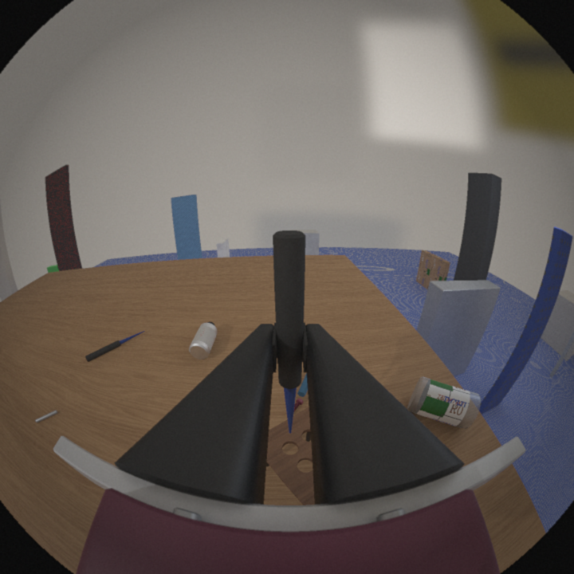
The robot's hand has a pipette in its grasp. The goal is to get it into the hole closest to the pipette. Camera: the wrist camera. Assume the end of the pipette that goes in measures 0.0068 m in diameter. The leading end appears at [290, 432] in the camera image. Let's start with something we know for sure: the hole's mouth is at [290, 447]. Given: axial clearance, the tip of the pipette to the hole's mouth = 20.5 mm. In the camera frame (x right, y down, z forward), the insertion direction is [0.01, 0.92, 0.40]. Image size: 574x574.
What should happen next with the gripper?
Shift the pipette 1.9 mm nearer to the camera. Then push it straight in.
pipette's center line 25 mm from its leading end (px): [290, 411]
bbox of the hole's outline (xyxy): [281, 441, 298, 454]
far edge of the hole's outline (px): [290, 441]
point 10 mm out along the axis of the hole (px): [290, 442]
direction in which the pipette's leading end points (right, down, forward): [0.01, 0.92, 0.40]
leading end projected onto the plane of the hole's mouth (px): [290, 445]
